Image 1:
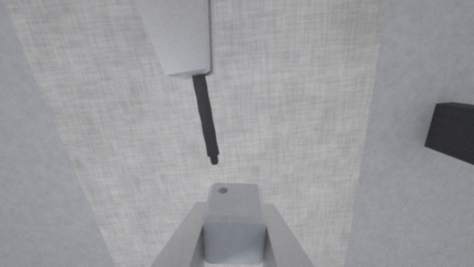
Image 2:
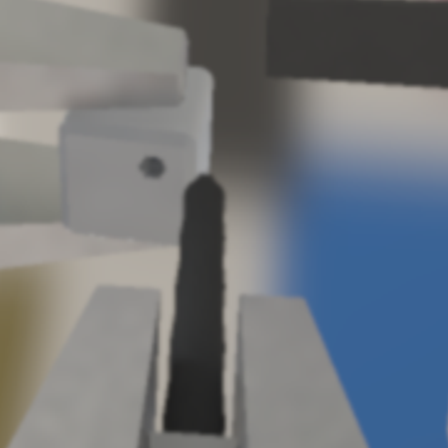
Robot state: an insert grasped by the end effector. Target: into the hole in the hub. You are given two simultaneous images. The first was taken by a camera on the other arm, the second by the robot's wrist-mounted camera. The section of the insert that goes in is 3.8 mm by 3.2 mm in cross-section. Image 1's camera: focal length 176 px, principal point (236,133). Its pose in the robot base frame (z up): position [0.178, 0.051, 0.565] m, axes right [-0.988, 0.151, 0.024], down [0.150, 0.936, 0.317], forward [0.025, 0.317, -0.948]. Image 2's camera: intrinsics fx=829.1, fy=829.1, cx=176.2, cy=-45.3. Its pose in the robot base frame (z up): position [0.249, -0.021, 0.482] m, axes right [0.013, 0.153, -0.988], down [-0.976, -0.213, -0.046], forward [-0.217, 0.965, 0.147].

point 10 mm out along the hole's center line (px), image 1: (222,168)

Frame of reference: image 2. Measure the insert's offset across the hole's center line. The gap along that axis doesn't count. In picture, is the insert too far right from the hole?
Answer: Yes
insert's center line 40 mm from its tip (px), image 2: (195,383)
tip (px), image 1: (215,163)
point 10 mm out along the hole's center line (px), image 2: (139,210)
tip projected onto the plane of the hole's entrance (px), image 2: (211,151)
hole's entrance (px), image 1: (222,190)
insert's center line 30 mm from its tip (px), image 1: (202,96)
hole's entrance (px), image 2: (152,167)
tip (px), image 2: (205,181)

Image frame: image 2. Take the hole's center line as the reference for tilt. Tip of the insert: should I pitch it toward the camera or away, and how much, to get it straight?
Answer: Toward, 11°

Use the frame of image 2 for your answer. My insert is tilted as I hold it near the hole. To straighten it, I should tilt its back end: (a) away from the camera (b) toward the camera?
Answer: a

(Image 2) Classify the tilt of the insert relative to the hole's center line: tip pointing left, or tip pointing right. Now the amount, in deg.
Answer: left, 4°
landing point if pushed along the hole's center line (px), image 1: (215,177)
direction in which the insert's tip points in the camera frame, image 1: [0.15, 0.96, 0.22]

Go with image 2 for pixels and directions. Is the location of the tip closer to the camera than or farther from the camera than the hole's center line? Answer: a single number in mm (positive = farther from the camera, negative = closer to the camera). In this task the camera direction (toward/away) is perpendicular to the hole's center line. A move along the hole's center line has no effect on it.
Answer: -6

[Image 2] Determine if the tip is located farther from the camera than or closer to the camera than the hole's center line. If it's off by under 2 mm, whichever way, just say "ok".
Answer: closer
